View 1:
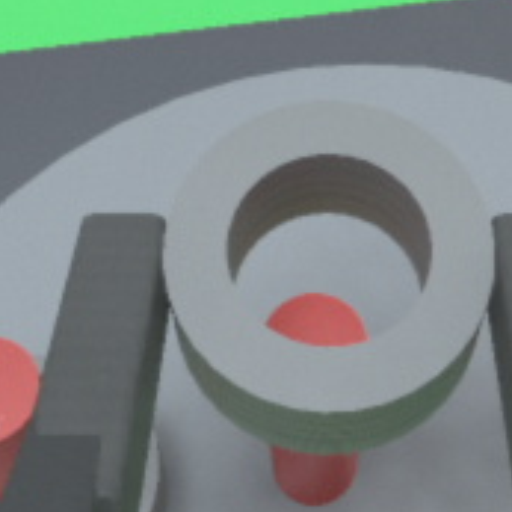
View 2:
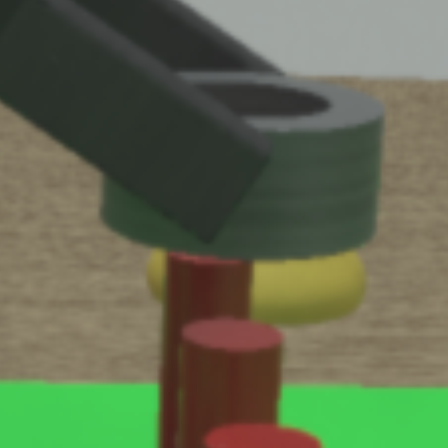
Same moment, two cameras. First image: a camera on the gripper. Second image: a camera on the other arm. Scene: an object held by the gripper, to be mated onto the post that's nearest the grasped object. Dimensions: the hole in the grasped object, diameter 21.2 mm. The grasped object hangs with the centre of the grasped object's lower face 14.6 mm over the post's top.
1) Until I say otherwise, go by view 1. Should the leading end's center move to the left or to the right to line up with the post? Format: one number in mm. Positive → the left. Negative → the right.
1.5

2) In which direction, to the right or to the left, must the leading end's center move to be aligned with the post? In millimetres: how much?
1.5 mm left
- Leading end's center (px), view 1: [327, 301]
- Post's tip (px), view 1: [313, 344]
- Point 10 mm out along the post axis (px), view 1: [313, 315]
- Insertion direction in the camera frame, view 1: [-0.01, 0.54, 0.84]
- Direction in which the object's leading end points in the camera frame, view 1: [-0.01, 0.54, 0.84]
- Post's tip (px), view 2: [233, 333]
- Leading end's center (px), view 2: [238, 223]
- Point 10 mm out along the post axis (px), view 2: [237, 256]
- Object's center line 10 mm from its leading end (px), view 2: [242, 143]
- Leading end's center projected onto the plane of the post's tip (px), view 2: [231, 337]
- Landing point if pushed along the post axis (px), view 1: [326, 344]
